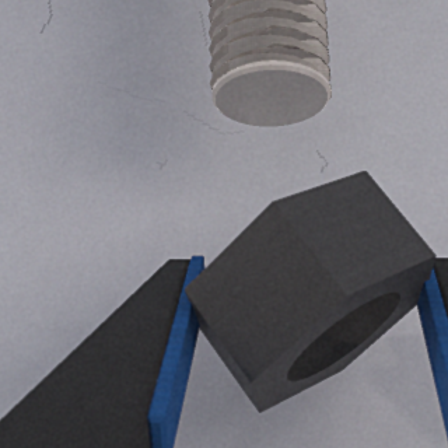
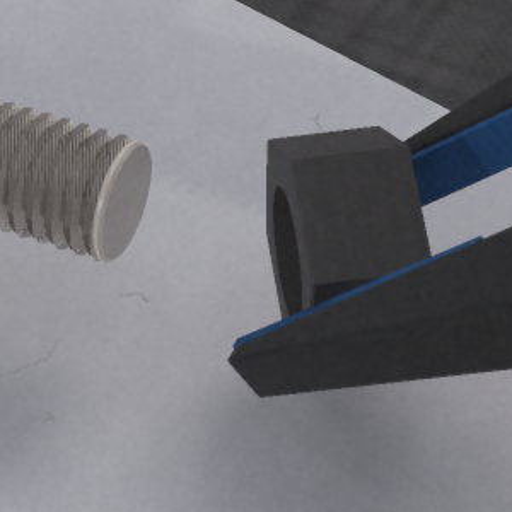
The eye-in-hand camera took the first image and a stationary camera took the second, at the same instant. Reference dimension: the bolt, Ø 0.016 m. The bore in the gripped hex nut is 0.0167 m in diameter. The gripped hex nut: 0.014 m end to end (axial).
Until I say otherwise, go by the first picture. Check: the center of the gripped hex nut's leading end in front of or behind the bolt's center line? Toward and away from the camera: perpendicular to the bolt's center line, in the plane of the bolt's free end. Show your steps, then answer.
The first picture: leading end at (278, 251), bolt at (271, 99)
The second picture: leading end at (287, 256), bolt at (127, 202)
Let g be the gap along the axis, d the offset away from the first picture's camera, and s the offset to the right in the first picture
s ≈ 0.1 mm
In the first picture it looks 18.3 mm out along the axis: 0.87 g + 0.49 d = 18.3
In the second picture it looks 0.6 mm across the axis (down is positive): 0.73 d - 0.68 s = 0.6
Solving: g = 20.5 mm, d = 0.9 mm
Final answer: Behind
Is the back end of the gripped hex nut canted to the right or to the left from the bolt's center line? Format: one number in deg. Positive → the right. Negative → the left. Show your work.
Leading end at (278, 251)
10 mm back along its center line: (326, 314)
If it were straight, that would be at (282, 330)
The difference has a component of 45.1 px to the right
At about 8.35 px/mm, that's 45.1 / 8.35 = 5.4 mm
Its back end leans asin(5.4 / 10) = 33° that way, so its leading end points to the left
Final answer: +33
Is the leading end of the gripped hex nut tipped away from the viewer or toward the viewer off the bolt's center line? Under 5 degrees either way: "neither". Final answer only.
neither
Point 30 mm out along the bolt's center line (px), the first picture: (281, 323)
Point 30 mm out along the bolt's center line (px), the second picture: (364, 273)
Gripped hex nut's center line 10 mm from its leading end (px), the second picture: (371, 245)
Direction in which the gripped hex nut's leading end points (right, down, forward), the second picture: [-0.99, 0.12, 0.01]
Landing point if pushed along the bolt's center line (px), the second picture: (127, 208)
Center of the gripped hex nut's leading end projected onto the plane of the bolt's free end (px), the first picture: (272, 103)
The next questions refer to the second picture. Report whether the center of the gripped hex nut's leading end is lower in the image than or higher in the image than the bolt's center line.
Lower
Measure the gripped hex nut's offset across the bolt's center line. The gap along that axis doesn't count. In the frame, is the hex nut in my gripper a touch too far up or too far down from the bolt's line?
down
